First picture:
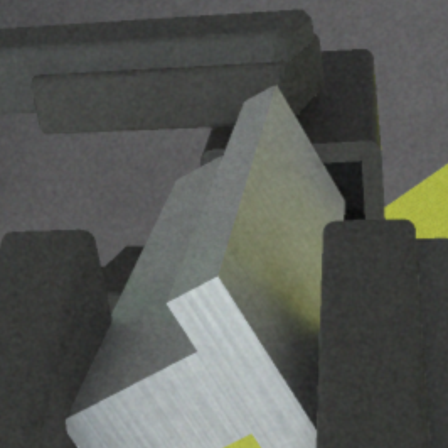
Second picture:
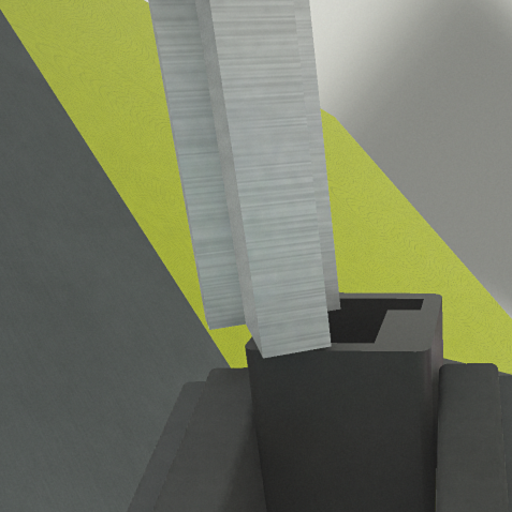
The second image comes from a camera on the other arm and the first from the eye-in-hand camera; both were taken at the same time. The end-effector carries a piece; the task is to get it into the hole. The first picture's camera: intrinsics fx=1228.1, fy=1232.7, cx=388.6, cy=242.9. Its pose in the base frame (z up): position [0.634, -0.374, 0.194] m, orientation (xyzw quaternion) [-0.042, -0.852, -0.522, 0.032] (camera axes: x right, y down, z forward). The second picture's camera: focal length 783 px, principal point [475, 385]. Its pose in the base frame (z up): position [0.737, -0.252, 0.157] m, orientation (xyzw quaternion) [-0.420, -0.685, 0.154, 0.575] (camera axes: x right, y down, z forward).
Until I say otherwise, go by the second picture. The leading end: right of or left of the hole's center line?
Left

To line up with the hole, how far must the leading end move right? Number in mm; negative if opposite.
8

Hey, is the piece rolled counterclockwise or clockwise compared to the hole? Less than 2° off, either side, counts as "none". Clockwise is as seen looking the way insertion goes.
Counterclockwise

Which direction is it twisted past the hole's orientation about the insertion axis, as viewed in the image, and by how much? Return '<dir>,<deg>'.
counterclockwise,26

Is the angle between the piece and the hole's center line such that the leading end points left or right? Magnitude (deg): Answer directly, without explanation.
1° right

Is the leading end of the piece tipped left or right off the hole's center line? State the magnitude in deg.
1° right

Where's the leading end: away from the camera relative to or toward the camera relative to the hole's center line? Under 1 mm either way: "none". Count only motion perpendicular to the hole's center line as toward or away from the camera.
Toward

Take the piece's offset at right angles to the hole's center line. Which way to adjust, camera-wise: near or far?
Far.
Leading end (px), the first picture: [251, 175]
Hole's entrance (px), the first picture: [297, 230]
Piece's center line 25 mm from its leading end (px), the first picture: [229, 250]
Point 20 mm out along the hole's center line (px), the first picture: [289, 298]
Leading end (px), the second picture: [283, 329]
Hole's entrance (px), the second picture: [351, 318]
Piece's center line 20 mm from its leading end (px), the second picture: [260, 158]
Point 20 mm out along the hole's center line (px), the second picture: [340, 155]
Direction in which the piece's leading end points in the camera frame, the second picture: [0.02, 0.90, 0.43]
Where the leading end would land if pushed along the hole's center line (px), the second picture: [283, 331]
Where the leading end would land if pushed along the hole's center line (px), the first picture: [251, 174]

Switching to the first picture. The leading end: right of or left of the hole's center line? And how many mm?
6 mm left

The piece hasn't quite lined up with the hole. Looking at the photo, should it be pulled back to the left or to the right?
It should be pulled back to the right.
